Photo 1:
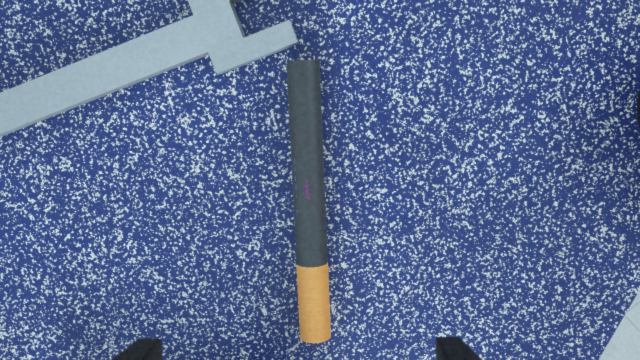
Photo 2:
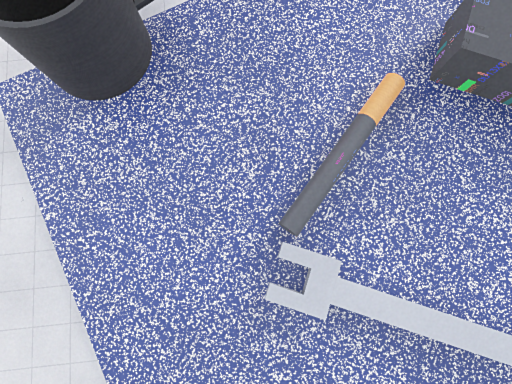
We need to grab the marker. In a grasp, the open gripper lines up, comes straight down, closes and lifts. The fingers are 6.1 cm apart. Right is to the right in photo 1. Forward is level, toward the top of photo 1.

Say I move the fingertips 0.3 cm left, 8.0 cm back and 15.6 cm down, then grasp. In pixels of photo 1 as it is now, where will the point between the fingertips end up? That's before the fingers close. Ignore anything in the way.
(314, 350)

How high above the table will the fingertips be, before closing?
0.6 cm

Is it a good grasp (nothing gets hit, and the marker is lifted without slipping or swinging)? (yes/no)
no
